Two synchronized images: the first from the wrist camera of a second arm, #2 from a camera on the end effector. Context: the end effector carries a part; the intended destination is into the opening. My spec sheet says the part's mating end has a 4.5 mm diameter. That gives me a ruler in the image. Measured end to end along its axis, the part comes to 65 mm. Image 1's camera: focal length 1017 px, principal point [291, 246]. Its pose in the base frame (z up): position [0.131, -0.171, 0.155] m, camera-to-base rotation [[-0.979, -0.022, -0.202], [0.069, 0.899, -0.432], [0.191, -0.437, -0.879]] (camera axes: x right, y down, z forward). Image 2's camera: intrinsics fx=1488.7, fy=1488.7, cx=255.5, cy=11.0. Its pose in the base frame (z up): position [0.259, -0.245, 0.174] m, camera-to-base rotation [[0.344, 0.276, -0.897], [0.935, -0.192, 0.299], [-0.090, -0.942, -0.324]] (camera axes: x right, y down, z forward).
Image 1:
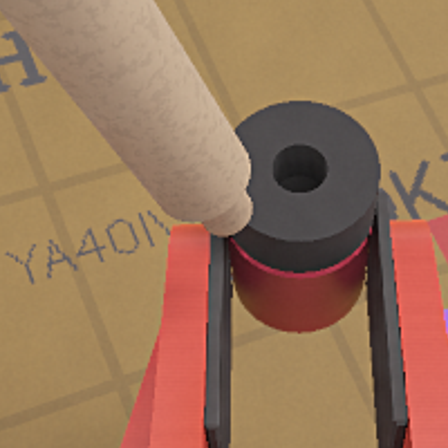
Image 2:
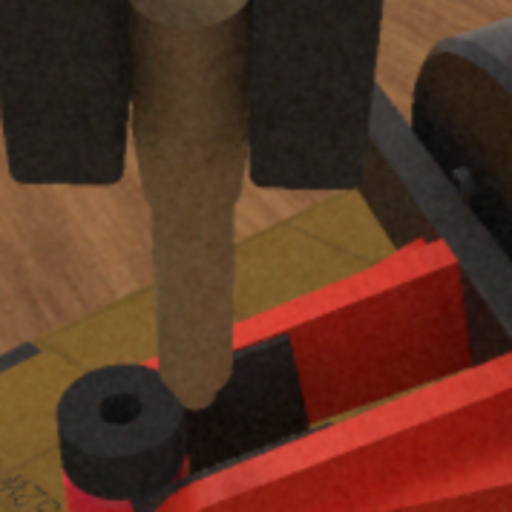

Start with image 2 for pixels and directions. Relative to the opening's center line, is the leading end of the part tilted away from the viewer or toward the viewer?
Away
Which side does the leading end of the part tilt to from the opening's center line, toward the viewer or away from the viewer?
Away
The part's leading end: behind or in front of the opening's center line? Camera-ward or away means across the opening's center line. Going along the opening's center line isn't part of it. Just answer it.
In front
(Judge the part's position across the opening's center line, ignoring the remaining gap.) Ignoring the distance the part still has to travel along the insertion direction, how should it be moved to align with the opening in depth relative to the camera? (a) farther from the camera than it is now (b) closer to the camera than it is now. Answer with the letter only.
a
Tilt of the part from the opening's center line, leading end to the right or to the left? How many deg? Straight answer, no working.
1° left
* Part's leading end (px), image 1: [227, 213]
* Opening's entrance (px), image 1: [299, 168]
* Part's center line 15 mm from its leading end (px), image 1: [155, 111]
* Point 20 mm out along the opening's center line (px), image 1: [301, 31]
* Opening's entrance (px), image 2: [120, 408]
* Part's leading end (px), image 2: [195, 392]
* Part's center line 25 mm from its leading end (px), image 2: [193, 263]
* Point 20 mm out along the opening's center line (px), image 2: [108, 272]
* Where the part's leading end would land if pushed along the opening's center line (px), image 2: [197, 430]
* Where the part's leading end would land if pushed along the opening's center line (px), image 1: [231, 243]
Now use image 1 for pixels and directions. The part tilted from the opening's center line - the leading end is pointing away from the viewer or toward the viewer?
Toward
